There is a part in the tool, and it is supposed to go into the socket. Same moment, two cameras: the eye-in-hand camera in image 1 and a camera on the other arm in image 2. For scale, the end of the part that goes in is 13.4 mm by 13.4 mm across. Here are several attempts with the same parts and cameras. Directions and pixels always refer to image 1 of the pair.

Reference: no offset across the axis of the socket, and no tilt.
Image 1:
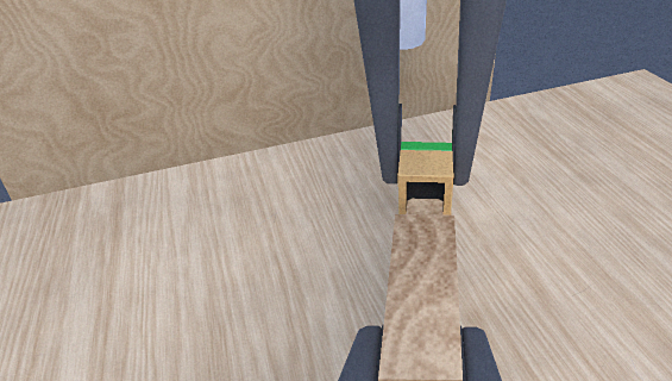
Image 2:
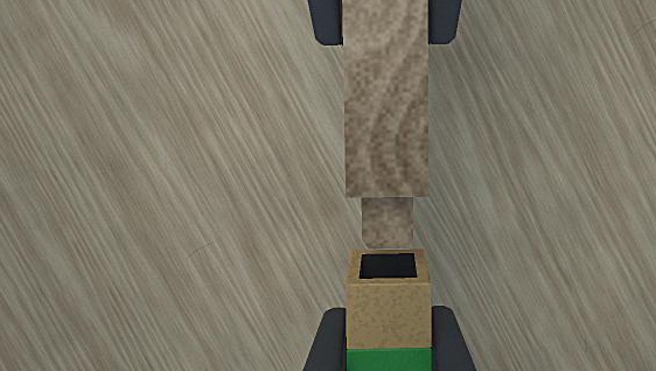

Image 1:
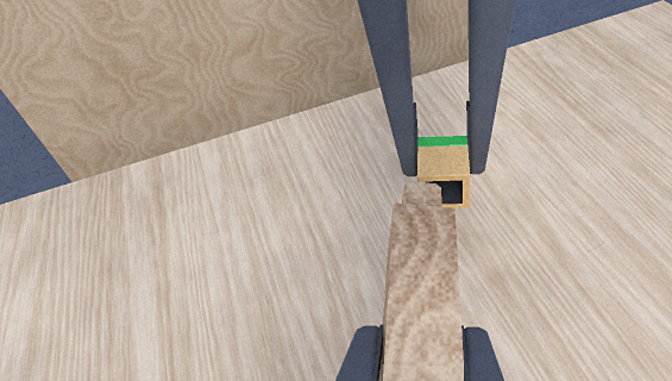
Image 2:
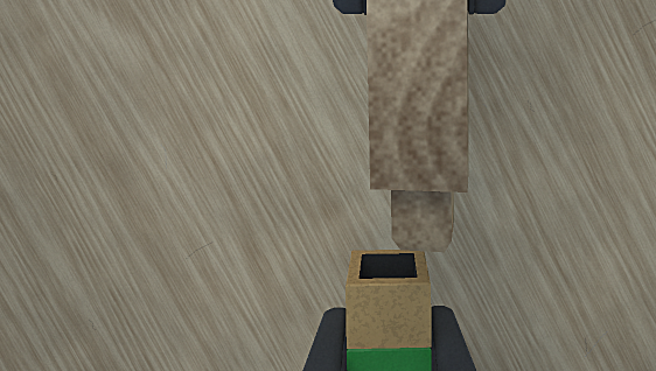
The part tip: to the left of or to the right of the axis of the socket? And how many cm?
Left, 0.94 cm
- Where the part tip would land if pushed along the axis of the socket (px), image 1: (421, 165)

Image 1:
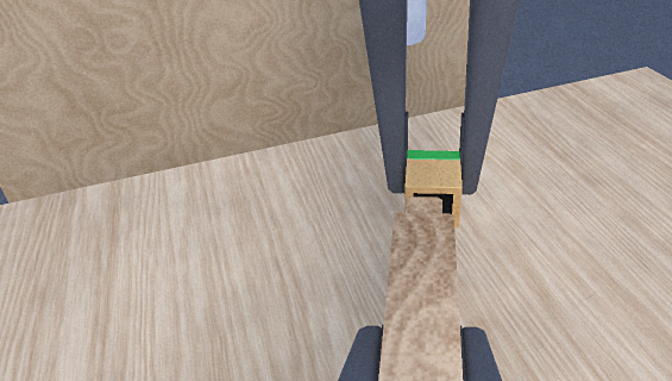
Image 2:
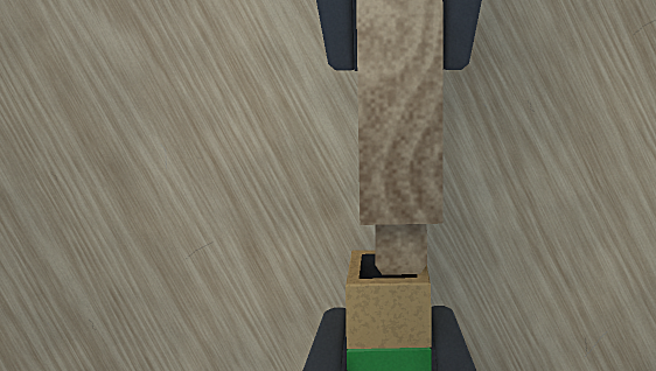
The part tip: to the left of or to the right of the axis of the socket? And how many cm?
Left, 0.34 cm
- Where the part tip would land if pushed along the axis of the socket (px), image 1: (424, 206)

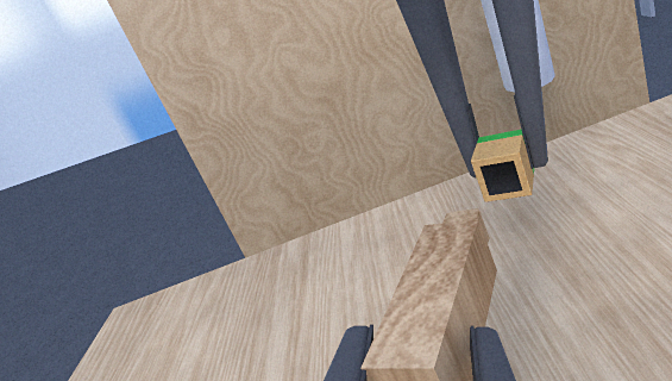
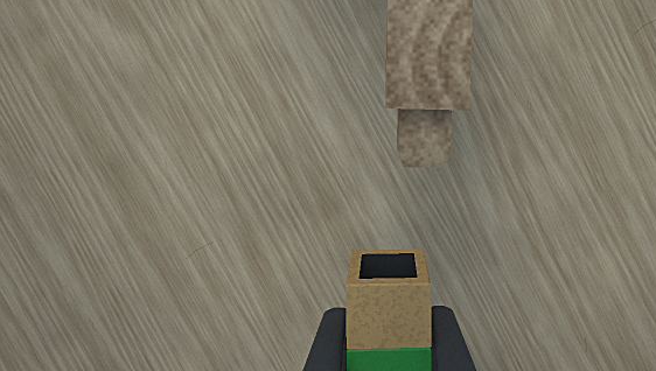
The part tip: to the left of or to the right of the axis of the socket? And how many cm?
Left, 0.84 cm
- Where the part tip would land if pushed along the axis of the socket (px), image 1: (480, 181)

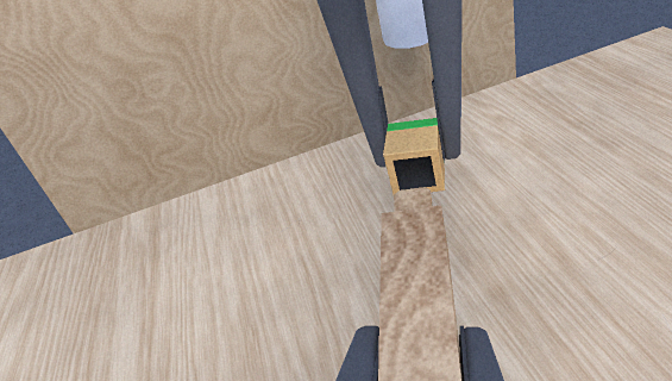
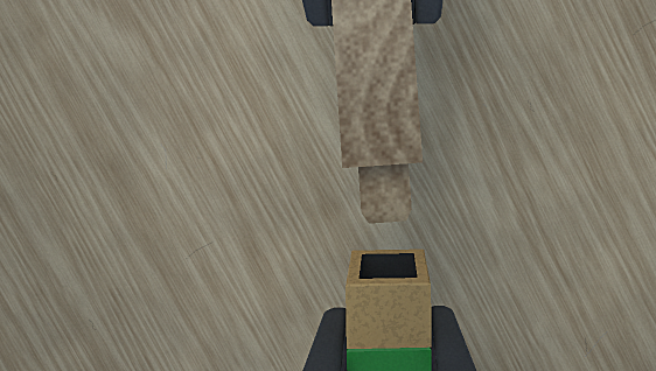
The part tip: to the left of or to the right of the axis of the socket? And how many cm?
Right, 0.02 cm
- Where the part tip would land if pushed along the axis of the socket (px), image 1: (415, 177)

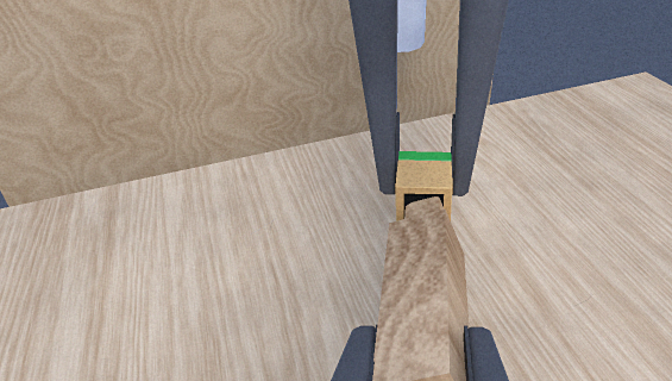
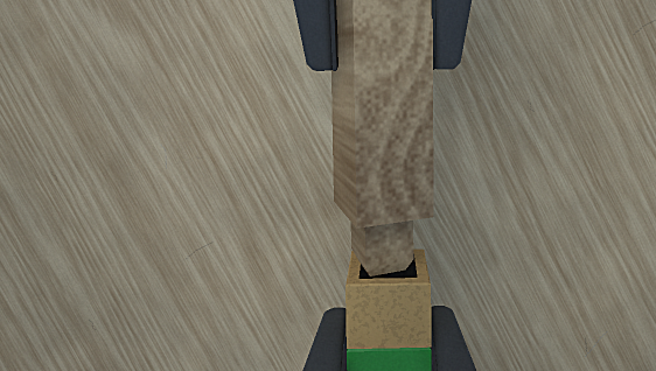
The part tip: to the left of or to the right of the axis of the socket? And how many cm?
Right, 0.18 cm
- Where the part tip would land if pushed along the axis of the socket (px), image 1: (428, 208)
